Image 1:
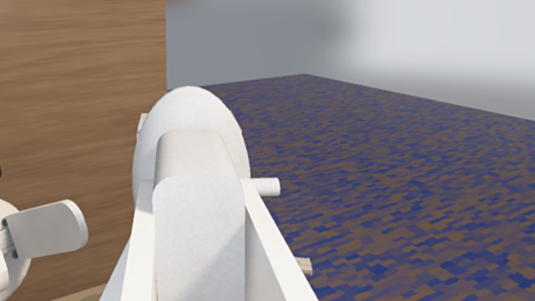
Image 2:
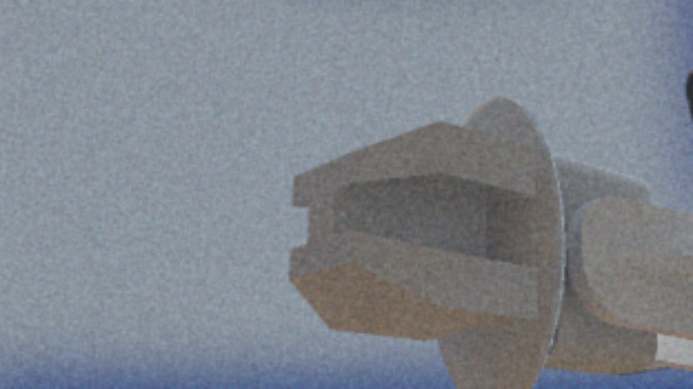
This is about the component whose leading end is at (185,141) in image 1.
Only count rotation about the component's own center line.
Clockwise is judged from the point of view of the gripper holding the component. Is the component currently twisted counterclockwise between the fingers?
yes

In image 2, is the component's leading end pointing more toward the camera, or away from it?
toward
